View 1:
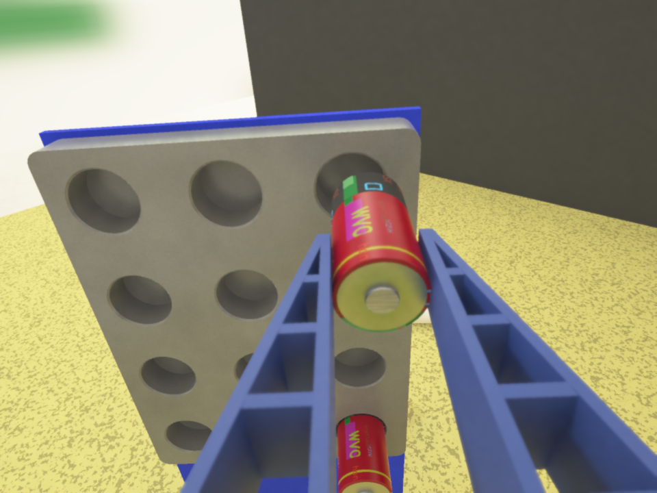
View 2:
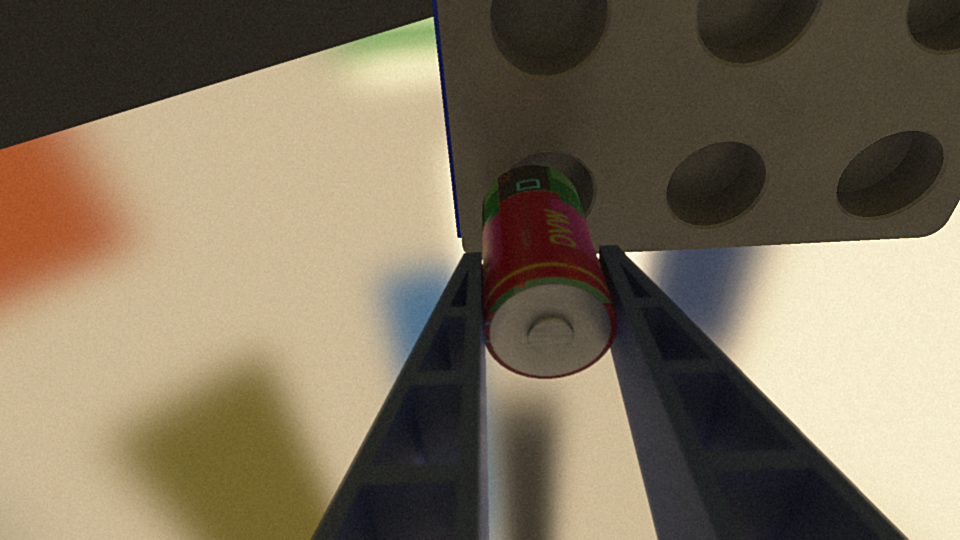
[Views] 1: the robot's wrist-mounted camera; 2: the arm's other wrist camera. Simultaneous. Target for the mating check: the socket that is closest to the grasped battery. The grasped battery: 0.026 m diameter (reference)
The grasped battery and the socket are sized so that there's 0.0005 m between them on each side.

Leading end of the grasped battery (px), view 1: (367, 204)
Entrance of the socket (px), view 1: (351, 189)
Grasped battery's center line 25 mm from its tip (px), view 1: (373, 244)
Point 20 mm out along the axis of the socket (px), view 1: (354, 212)
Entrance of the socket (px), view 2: (546, 196)
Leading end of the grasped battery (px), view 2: (530, 209)
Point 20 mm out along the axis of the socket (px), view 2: (553, 237)
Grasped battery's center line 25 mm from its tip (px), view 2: (538, 261)
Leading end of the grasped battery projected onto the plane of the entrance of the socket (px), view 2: (528, 190)
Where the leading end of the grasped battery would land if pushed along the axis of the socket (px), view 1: (365, 194)
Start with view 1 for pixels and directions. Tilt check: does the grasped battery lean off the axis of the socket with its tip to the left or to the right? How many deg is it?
1° right
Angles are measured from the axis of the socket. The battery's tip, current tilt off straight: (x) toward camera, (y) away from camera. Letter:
x
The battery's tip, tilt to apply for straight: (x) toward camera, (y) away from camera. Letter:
y
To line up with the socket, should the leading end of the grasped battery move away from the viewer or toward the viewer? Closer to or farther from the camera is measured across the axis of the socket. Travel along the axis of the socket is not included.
Toward
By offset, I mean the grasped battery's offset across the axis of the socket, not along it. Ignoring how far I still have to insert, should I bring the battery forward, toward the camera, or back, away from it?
I should bring it forward.
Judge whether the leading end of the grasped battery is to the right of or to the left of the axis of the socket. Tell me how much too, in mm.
4.9 mm right
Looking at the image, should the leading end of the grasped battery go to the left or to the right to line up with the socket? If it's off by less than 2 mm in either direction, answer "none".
Left
